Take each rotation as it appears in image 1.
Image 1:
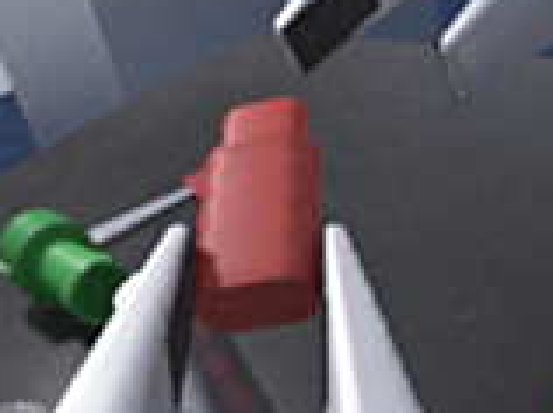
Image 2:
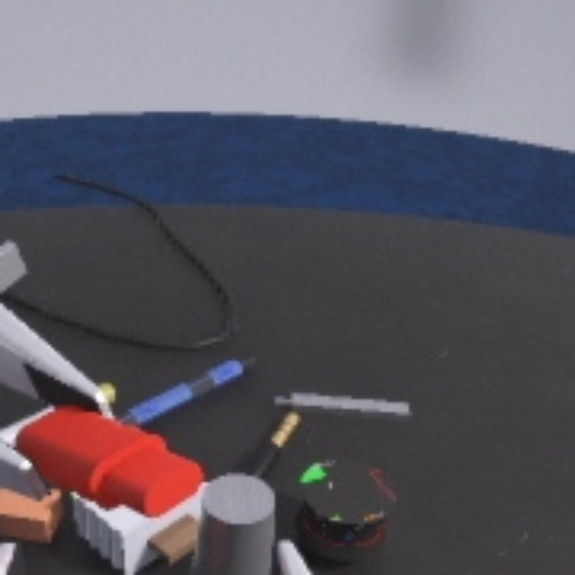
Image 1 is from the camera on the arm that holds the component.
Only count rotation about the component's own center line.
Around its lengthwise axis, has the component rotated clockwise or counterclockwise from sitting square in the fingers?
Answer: counterclockwise
